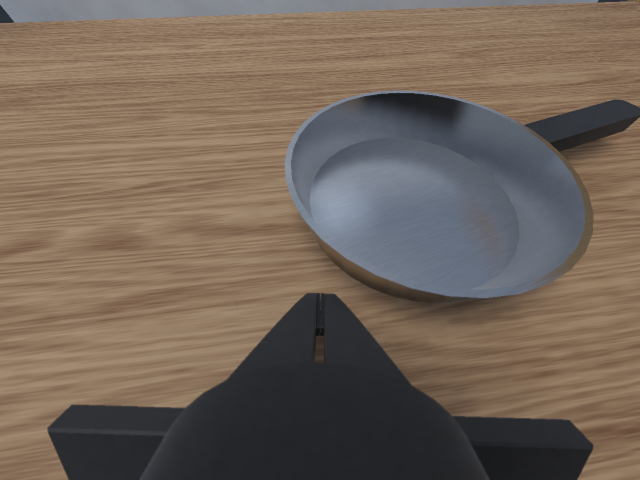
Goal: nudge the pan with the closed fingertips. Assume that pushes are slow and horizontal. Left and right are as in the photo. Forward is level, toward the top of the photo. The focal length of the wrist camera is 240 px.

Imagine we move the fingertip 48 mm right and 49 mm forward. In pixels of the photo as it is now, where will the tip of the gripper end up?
(397, 221)

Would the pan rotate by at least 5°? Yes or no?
No
